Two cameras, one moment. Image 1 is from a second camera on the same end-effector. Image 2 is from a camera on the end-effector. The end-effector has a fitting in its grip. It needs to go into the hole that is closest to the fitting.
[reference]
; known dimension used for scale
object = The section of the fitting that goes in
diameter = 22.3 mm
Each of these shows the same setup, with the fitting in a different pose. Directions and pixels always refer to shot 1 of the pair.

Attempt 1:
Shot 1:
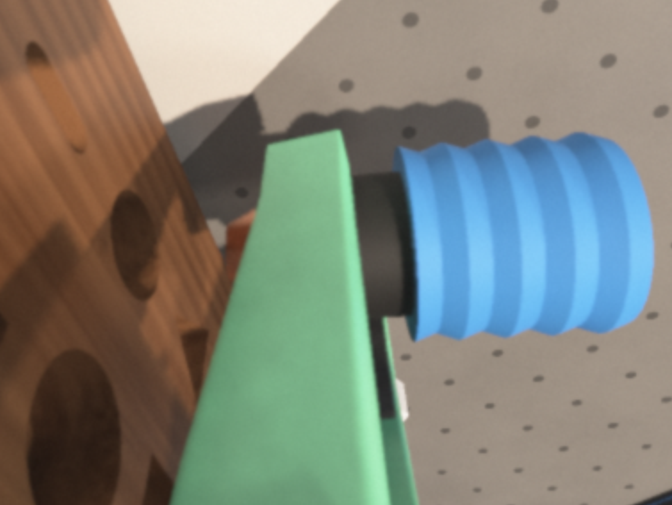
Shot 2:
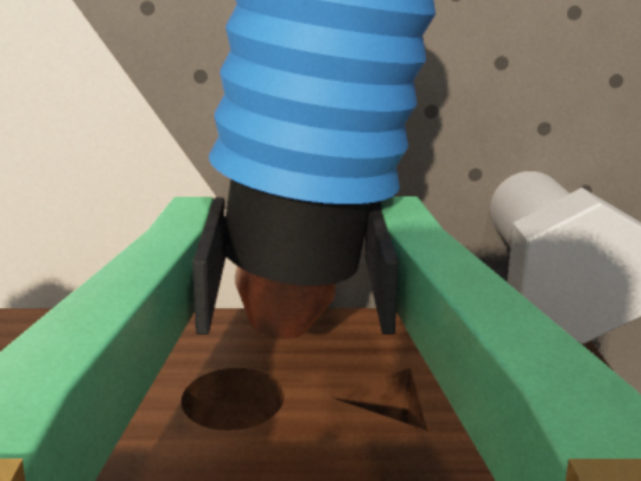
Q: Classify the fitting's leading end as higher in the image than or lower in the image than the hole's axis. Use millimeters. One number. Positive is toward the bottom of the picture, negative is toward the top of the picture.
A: 5.5
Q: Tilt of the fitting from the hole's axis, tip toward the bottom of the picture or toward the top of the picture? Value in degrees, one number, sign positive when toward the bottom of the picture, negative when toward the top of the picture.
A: -6.7
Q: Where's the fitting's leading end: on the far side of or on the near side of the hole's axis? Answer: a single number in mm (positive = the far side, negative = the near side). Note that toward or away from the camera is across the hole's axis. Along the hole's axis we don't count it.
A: 9.4
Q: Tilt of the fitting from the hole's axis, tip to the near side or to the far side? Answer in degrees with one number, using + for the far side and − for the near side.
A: -5.9
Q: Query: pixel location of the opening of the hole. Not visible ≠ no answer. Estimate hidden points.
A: (136, 244)
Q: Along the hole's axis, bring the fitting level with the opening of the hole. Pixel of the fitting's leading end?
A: (158, 267)
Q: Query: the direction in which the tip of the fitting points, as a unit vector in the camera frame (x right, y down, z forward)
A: [-0.99, 0.07, 0.11]
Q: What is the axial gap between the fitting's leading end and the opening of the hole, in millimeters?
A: 16.7 mm

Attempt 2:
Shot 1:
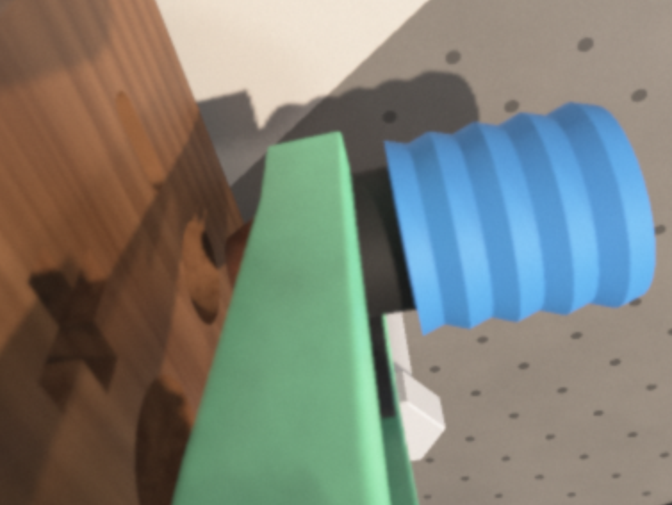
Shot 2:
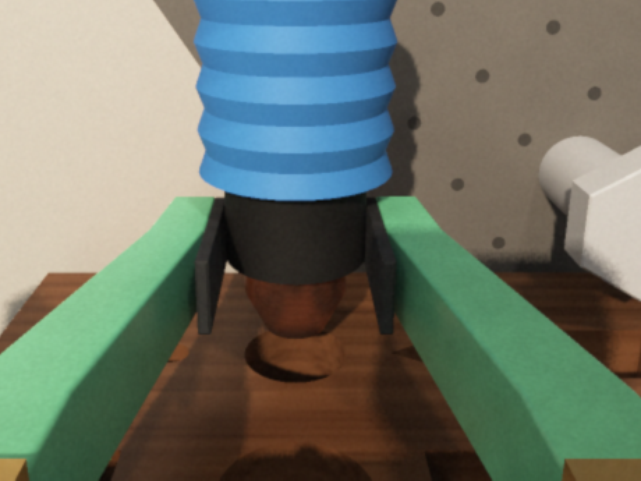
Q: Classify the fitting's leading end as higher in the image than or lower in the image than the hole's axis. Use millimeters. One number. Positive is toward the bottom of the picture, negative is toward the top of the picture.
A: 0.0
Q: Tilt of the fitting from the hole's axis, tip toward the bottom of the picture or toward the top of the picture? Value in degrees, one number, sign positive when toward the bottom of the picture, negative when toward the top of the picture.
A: 0.0
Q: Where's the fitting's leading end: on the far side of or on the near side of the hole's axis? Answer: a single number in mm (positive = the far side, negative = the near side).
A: 0.0
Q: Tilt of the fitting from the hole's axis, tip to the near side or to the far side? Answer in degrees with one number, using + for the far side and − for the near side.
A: 0.0
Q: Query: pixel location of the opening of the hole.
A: (202, 271)
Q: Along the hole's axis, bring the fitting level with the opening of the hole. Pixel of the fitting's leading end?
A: (202, 271)
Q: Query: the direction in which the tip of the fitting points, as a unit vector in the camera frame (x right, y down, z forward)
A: [-0.96, 0.19, 0.21]
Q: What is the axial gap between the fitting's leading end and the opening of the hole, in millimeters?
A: 7.5 mm
